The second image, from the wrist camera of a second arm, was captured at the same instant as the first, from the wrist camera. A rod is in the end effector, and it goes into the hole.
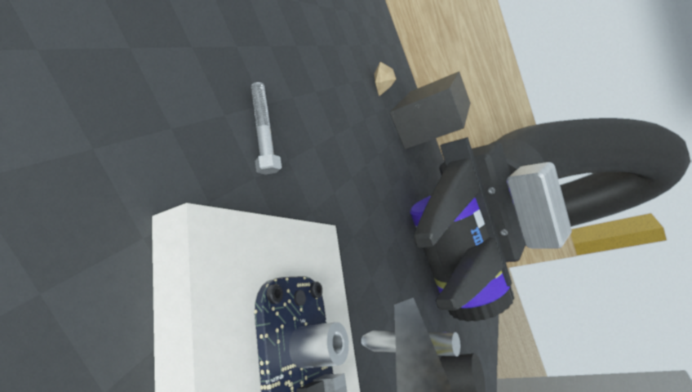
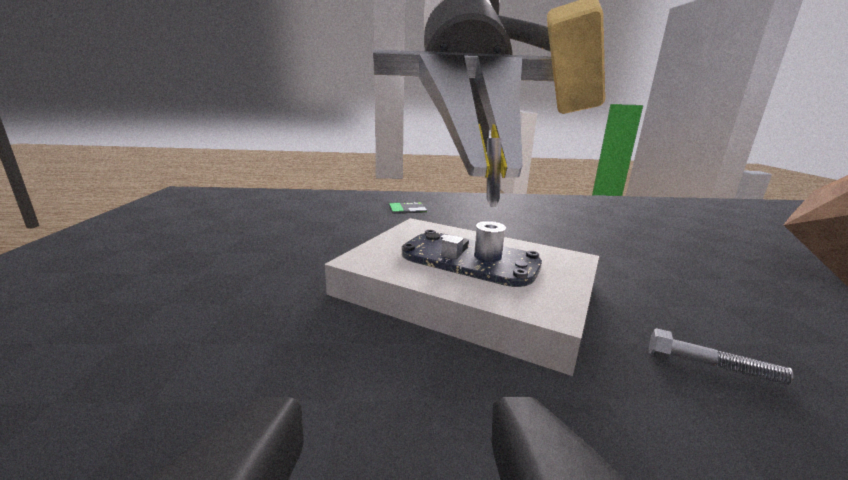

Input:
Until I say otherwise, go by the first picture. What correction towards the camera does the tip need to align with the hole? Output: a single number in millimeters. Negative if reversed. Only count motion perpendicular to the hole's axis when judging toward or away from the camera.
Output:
0.0
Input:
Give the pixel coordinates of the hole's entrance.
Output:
(338, 343)
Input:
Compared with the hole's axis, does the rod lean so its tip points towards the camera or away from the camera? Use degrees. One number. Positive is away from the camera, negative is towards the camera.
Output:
+3
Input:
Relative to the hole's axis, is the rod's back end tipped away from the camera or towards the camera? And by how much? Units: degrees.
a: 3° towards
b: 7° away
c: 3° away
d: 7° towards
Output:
a
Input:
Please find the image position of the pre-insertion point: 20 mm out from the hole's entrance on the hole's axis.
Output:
(394, 337)
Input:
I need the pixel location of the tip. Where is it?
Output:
(364, 340)
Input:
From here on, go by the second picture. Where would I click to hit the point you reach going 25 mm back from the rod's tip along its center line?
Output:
(494, 148)
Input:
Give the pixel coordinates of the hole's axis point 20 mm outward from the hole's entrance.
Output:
(495, 183)
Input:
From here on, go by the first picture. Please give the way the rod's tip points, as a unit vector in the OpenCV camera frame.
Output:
[-0.83, 0.17, 0.53]
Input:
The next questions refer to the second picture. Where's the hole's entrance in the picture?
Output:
(491, 226)
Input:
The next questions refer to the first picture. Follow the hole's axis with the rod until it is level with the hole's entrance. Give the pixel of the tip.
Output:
(338, 343)
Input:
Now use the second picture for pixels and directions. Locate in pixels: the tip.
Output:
(493, 206)
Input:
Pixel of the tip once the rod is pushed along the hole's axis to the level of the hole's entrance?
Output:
(490, 226)
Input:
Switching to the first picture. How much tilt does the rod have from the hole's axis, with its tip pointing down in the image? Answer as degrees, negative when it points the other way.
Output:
-7
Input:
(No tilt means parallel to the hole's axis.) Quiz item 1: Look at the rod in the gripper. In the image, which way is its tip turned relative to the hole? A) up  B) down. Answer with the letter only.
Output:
A
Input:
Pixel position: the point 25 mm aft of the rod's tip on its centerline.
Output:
(440, 343)
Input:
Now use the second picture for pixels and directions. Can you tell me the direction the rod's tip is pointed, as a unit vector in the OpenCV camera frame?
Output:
[0.03, 0.97, 0.26]
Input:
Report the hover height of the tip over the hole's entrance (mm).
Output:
9.5 mm
